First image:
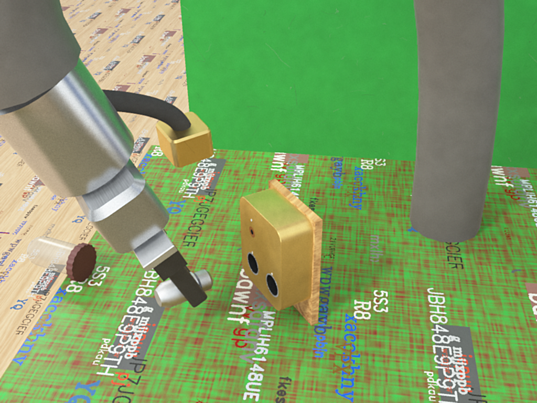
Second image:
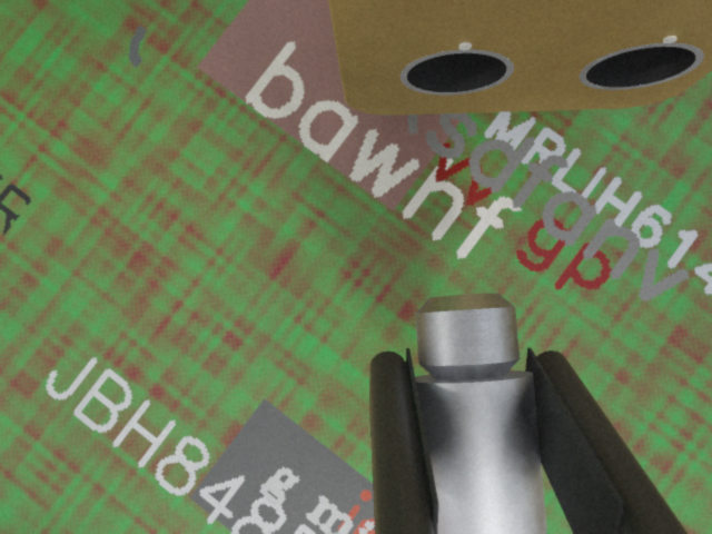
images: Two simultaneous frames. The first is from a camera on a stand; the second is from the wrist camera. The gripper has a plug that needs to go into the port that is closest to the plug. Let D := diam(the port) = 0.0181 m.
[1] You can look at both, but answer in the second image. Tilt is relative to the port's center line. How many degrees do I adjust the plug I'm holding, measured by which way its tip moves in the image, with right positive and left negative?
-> 3°
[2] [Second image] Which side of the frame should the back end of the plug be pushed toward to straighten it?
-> Left
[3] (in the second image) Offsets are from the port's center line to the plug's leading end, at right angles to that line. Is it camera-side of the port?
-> Yes.
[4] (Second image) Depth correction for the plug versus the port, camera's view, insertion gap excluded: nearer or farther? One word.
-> farther
